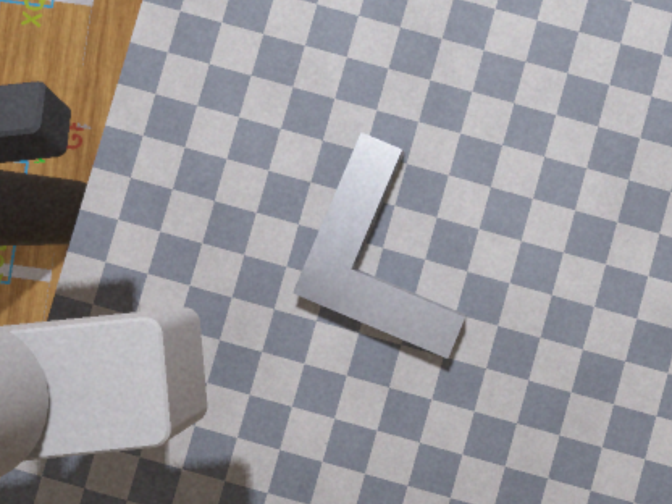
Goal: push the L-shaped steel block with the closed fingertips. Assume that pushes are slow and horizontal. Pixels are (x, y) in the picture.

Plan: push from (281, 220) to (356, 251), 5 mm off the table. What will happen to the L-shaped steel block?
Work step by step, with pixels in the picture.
In the picture, it goes mostly right.
The center of mass is at (370, 259).
The push's line passes through the center of mass.
Pushing right, through the center of mass, slides it with almost no turn.
Answer: It slides along with almost no turn.
